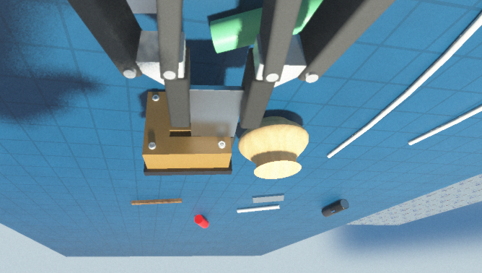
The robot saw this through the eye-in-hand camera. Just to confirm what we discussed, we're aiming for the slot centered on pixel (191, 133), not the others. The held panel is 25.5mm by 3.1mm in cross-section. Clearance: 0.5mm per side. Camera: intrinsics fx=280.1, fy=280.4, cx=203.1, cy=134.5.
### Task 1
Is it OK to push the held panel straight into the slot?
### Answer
No. Twist the held panel 2° counterclockwise, as seen from its back end. Move the held panel 12.4 mm left and 1.0 mm to the far side. Then slide it straight in.
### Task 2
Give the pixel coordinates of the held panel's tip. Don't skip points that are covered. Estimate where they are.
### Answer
(212,134)
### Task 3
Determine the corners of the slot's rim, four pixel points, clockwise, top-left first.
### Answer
(169,130), (213,130), (214,135), (169,136)
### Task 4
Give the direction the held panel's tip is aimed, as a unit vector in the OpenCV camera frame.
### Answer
[-0.02, 0.50, 0.87]
